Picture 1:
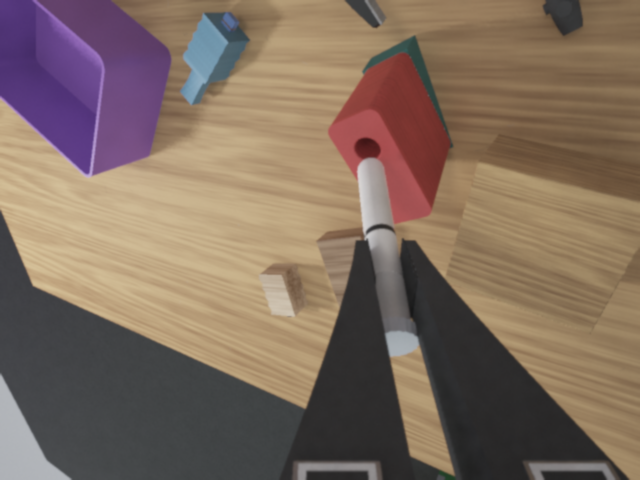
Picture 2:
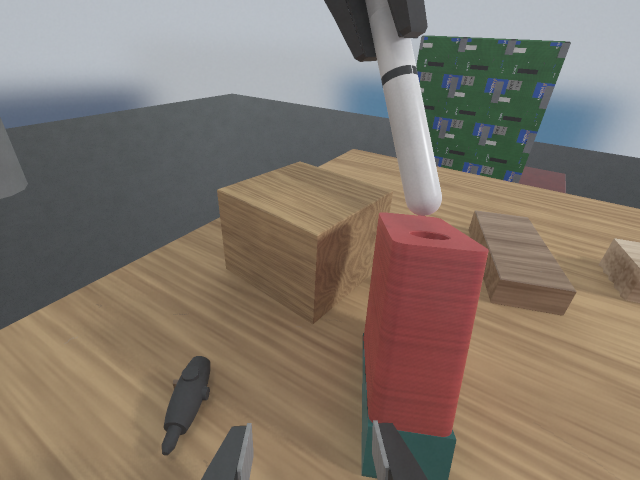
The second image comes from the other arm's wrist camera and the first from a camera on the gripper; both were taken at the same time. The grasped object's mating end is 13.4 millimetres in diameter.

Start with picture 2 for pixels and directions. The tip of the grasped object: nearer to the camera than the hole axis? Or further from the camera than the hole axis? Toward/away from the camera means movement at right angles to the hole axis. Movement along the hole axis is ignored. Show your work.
Picture 2: tip at (426, 215), hole at (429, 234)
Picture 1: tip at (369, 163), hole at (367, 149)
Let g be the gap along the axis, d the offset away from picture 2's camera, and s the offset to the right in picture 2
s ≈ -2.1 mm
In picture 2 it looks 7.3 mm out along the axis: 0.98 g + 0.18 d = 7.3
In picture 1 it looks 4.4 mm across the axis (right is positive): 0.64 d - 0.77 s = 4.4
Solving: g = 6.7 mm, d = 4.3 mm
So: Further
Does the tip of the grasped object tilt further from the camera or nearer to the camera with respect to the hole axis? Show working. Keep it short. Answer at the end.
If it were straight, the grasped object would be seen about 83° from end-on
It's seen about 90° from end-on
Its tail end leans 90 - 83 = 7° further from the camera, so its tip points nearer to the camera
So: Nearer
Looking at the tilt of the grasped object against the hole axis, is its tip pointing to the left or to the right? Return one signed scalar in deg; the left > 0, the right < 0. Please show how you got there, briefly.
Tip at (426, 215)
50 mm back along its center line: (401, 88)
If it were straight, that would be at (448, 75)
The difference has a component of 46.4 px to the left
At about 2.82 px/mm, that's 46.4 / 2.82 = 16.5 mm
Its tail end leans asin(16.5 / 50) = 19° that way, so its tip points to the right
So: -19
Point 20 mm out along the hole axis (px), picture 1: (356, 171)
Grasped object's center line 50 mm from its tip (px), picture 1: (379, 231)
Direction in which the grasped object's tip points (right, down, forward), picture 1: [0.00, -0.72, 0.70]
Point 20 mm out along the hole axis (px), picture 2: (438, 181)
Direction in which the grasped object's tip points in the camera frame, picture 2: [0.20, 0.98, 0.00]
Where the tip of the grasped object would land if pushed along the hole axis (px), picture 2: (424, 232)
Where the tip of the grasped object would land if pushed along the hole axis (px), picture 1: (373, 156)
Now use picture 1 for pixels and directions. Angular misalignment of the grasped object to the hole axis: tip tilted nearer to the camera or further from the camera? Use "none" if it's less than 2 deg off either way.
Further
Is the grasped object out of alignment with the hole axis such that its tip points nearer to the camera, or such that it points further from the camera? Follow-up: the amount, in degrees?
Further, 7 deg
